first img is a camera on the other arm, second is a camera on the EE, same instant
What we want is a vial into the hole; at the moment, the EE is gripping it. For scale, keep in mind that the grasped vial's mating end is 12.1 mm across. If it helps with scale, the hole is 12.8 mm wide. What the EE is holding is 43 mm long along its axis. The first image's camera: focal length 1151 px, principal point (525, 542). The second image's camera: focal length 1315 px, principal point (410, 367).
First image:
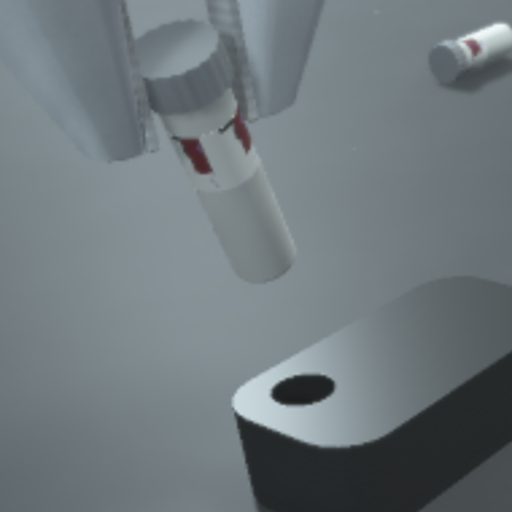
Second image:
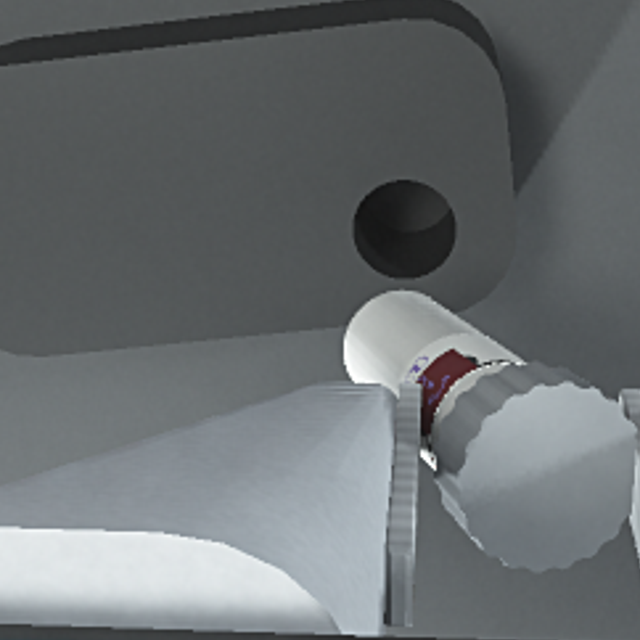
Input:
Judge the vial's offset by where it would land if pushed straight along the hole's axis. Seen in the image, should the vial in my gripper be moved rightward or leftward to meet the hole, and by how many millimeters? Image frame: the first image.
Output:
Rightward, 2 mm
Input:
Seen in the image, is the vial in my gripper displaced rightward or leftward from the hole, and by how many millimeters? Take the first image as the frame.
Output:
Leftward, 2 mm
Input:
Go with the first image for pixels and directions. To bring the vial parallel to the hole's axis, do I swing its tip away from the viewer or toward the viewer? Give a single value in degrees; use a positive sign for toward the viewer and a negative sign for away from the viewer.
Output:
17
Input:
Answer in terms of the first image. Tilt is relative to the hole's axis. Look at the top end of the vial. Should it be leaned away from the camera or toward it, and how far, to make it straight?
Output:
Away from the camera, 17 degrees
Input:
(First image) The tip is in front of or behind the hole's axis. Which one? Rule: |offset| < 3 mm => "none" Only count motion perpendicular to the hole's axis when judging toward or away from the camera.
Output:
Behind
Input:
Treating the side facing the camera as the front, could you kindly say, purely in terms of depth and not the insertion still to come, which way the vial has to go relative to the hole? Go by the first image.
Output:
Toward the front
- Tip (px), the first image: (265, 262)
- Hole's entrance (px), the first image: (303, 389)
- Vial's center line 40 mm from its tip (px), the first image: (180, 68)
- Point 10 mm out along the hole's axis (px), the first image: (294, 343)
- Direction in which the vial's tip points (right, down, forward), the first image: [0.14, 0.55, 0.82]
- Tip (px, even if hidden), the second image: (397, 344)
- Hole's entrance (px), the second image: (404, 230)
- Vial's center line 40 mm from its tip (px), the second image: (535, 464)
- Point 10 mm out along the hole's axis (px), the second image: (401, 257)
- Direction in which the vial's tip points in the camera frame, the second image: [-0.28, -0.25, 0.93]
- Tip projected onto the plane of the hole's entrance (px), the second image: (404, 265)
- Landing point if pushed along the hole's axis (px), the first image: (289, 382)
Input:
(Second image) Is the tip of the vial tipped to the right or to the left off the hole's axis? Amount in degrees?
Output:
Left, 17°
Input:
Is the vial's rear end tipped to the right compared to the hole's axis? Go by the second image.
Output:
Yes
